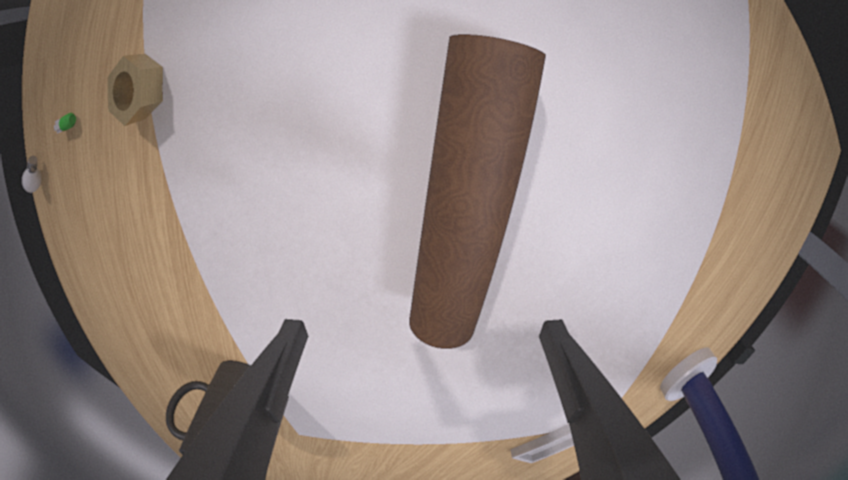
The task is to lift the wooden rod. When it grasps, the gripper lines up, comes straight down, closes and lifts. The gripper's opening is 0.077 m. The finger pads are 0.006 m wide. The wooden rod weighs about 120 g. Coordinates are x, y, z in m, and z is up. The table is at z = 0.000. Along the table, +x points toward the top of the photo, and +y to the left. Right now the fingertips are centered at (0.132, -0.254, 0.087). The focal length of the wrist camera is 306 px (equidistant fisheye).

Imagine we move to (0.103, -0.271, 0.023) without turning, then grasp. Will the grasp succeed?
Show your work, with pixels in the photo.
Open fingertips: (384, 280) and (524, 279)
Their height above the table: 0.023 m
Way in: clear.
The fingers overlap it by 0.018 m from their tips.
Width at the pads: 0.040 m
Once gripped, the pads press on it about 10° from head-on.
Weight: about 120 g
Center of mass: (467, 209), 0.042 m horizontally from the middle of where it's gripped
The pads can hold that.
Answer: Yes
